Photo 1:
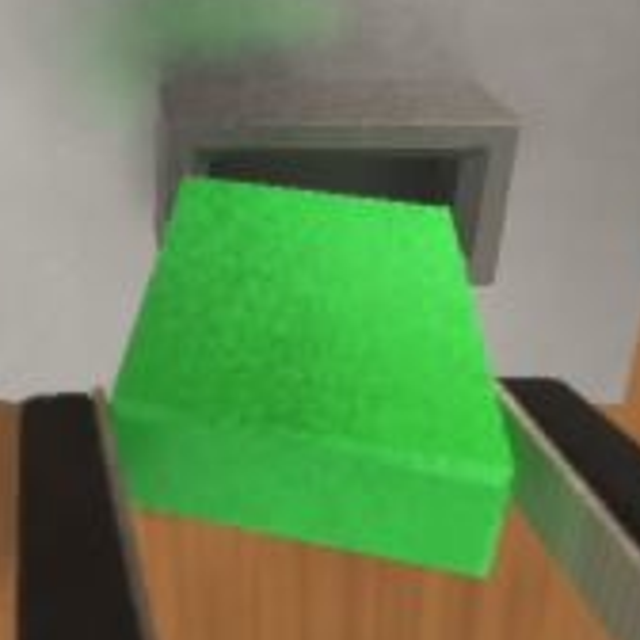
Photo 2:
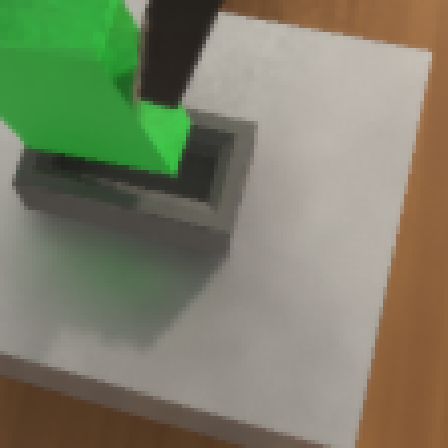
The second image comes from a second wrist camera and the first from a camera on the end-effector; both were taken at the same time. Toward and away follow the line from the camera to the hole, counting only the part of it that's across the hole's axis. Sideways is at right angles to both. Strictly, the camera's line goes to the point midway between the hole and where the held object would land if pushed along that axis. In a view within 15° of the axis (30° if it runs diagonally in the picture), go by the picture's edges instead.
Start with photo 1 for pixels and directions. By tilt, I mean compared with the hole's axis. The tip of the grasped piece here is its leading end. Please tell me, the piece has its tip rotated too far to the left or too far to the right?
Too far to the right.
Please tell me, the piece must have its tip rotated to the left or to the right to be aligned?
To the left.
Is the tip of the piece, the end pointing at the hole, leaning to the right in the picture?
Yes
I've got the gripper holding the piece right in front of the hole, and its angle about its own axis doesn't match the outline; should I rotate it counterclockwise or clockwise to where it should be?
Rotate it 2° counterclockwise.
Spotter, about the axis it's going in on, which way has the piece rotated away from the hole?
Clockwise
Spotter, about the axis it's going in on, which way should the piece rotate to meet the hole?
Counterclockwise
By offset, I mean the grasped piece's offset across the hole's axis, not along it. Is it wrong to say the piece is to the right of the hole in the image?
Yes
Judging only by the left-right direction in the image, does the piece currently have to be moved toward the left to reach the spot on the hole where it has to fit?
No
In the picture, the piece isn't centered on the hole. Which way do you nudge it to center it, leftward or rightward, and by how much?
Rightward, 3.5 mm
